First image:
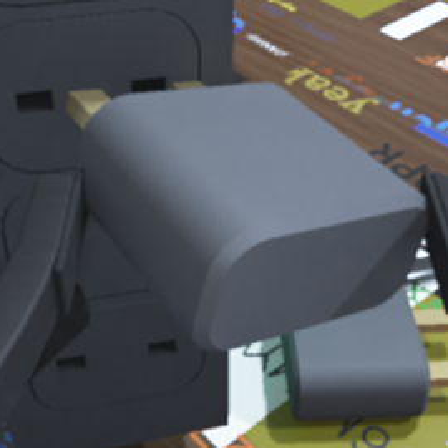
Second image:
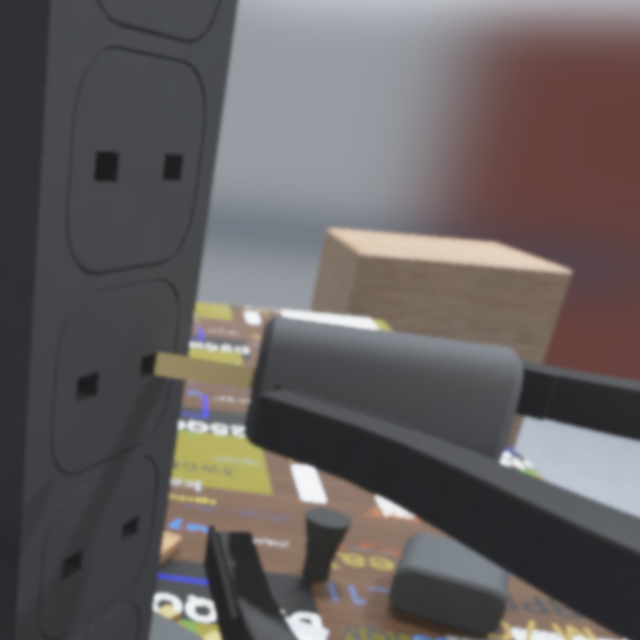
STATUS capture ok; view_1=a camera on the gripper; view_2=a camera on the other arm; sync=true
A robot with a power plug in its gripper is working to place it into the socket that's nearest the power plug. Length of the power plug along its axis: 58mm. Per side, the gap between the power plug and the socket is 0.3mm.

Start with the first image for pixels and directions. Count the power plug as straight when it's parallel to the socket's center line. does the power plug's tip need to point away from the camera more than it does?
yes

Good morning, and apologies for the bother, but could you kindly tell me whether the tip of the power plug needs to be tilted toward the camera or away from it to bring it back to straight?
Away

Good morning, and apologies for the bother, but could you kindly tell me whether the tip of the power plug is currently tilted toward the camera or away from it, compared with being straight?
Toward

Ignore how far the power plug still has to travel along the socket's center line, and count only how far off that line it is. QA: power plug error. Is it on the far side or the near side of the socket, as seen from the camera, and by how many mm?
Near side, 1.1 mm

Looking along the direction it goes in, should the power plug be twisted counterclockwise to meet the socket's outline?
Yes.

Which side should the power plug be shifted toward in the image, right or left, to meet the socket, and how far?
Left, 7.8 mm

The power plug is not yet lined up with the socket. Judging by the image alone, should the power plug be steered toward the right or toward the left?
Toward the left

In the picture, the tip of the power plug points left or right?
left

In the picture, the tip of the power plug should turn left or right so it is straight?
right

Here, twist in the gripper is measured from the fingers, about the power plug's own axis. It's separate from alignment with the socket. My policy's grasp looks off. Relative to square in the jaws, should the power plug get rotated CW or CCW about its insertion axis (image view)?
CCW
